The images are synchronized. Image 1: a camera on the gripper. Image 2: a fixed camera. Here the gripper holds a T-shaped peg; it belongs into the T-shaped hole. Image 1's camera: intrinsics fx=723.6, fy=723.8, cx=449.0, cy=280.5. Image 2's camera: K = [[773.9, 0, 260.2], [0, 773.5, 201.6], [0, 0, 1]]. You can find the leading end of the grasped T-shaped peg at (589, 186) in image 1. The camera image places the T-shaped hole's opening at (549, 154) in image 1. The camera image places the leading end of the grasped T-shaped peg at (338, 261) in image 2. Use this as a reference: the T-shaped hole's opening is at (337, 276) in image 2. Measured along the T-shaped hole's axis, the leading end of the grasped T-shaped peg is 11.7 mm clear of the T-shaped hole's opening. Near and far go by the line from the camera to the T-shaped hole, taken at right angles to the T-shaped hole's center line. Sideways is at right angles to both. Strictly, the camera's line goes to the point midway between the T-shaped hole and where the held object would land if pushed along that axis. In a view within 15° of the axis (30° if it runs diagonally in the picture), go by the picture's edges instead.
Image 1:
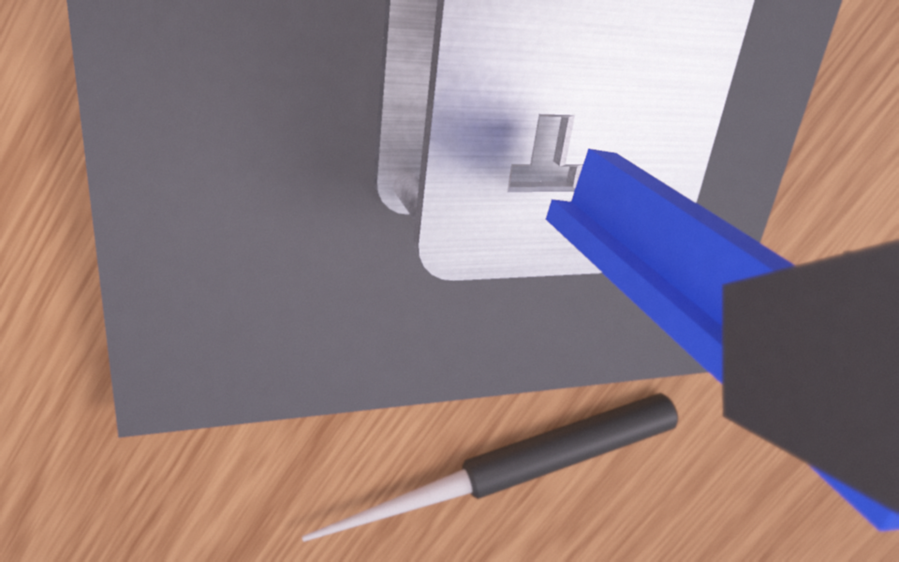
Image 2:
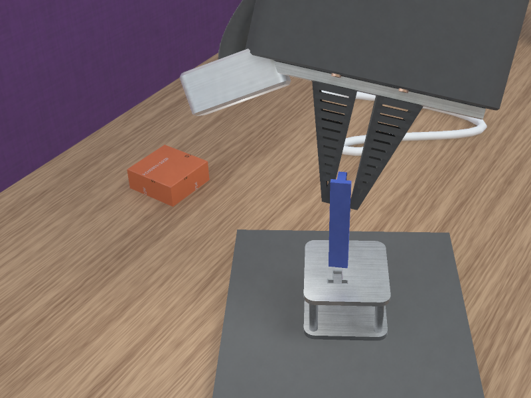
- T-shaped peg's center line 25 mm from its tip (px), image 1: (701, 271)
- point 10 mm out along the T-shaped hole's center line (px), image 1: (581, 177)
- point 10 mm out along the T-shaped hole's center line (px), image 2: (338, 263)
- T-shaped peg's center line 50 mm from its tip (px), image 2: (341, 187)
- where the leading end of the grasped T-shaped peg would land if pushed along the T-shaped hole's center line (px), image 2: (338, 277)
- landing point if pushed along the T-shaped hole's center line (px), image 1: (551, 158)
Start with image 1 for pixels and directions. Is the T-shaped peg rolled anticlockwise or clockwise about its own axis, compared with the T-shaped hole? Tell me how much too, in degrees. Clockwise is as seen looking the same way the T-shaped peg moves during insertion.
clockwise, 7°
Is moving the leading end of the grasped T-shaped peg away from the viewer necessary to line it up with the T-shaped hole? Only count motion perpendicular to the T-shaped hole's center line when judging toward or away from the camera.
no
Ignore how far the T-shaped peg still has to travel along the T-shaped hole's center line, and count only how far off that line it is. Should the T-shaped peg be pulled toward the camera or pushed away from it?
pulled
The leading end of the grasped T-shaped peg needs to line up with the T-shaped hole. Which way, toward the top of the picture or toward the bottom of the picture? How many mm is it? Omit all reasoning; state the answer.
up, 0.4 mm
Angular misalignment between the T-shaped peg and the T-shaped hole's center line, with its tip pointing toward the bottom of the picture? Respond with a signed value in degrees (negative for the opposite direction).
0
